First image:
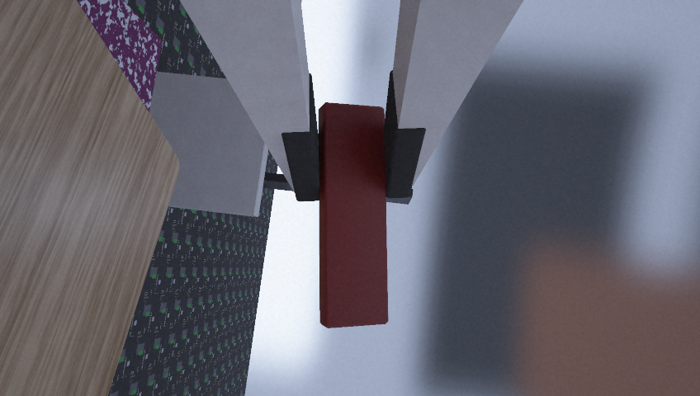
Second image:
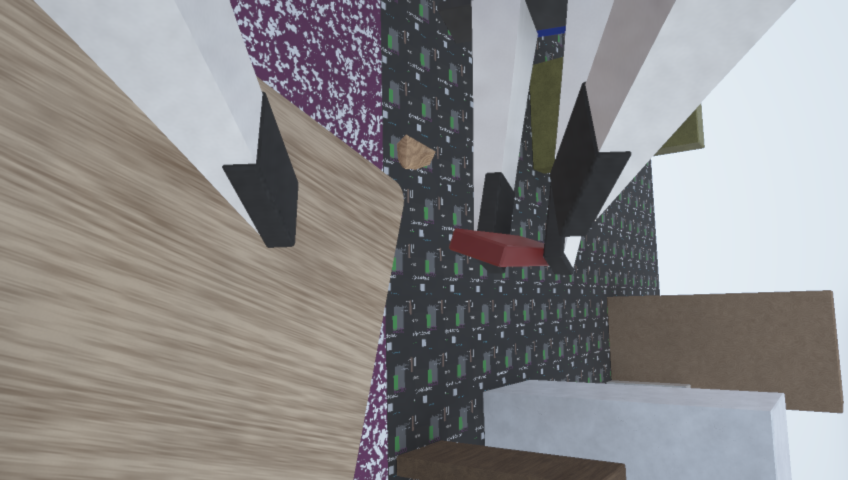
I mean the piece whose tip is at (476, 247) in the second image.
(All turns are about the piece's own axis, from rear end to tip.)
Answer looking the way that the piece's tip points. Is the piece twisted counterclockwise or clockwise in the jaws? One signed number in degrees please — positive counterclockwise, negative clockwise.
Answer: +18
